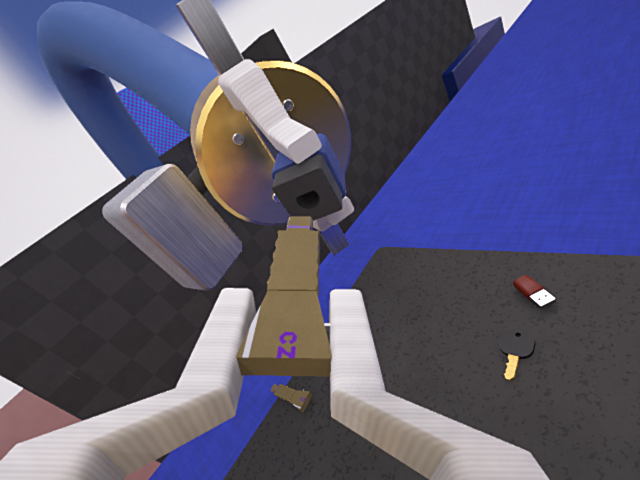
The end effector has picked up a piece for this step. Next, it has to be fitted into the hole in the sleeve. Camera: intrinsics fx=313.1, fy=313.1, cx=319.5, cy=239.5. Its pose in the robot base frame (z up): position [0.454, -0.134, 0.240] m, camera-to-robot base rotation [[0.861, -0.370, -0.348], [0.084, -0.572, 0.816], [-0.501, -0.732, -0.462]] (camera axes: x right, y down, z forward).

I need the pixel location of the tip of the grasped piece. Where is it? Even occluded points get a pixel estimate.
(300, 222)
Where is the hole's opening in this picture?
(307, 199)
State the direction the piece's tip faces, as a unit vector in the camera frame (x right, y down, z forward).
[0.01, -0.60, 0.80]
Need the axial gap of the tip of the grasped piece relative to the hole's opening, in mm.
13.2 mm
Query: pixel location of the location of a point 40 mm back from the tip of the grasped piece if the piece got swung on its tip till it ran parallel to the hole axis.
(286, 335)
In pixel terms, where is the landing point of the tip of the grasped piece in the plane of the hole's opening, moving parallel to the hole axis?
(303, 199)
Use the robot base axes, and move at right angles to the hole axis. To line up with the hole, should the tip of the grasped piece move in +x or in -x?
+x
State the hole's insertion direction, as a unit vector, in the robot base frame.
[0.00, 0.99, 0.11]
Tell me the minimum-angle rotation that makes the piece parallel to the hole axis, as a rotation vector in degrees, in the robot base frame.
[3, 0, -3]
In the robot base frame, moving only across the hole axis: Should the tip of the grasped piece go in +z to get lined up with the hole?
No
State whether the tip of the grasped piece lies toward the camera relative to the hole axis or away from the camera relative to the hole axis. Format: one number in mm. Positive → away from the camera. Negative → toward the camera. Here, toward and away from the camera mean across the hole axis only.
0.2
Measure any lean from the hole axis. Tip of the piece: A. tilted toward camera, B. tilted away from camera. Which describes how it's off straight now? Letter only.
B
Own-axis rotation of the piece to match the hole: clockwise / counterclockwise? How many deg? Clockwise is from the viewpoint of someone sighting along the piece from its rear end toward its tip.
Counterclockwise, 27 deg
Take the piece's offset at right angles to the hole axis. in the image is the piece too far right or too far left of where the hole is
too far left
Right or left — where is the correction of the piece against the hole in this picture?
Right
